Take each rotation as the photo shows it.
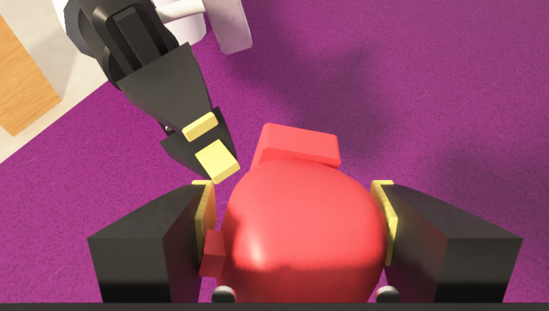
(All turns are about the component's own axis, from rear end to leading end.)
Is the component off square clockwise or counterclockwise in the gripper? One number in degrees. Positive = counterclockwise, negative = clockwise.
-14
